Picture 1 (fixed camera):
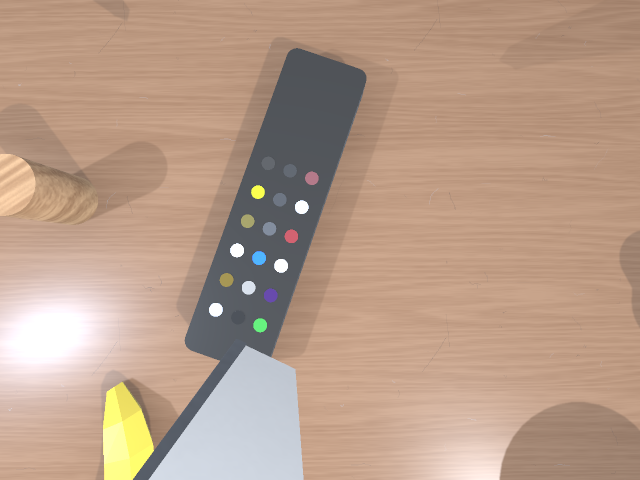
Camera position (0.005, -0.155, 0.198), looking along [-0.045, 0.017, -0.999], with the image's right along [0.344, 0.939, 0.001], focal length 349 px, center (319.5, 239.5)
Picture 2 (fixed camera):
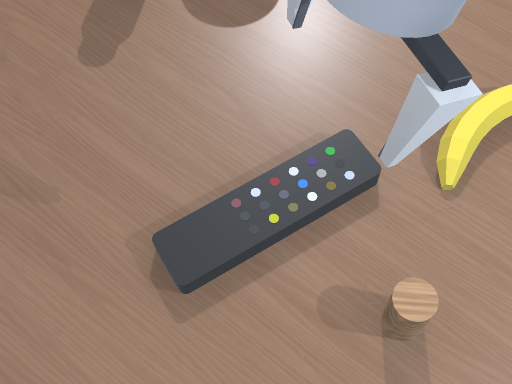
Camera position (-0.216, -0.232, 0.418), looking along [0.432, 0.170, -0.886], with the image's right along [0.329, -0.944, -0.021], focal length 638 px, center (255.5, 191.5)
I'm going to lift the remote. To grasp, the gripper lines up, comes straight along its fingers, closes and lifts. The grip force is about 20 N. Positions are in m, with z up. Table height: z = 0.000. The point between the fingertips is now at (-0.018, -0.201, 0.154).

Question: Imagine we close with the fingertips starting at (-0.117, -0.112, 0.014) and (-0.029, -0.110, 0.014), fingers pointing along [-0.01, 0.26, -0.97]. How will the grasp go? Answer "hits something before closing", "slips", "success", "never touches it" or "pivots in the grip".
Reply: slips
